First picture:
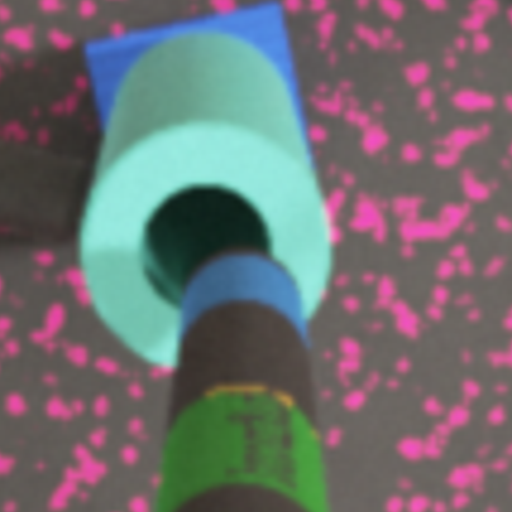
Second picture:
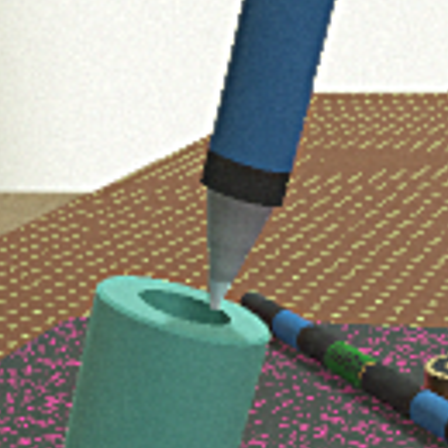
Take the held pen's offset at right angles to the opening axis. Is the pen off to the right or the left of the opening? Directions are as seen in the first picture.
It's off to the right.
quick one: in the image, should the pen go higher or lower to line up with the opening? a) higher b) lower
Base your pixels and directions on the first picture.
a
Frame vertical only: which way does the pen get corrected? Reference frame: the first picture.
Toward the top
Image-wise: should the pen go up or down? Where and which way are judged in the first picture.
Up
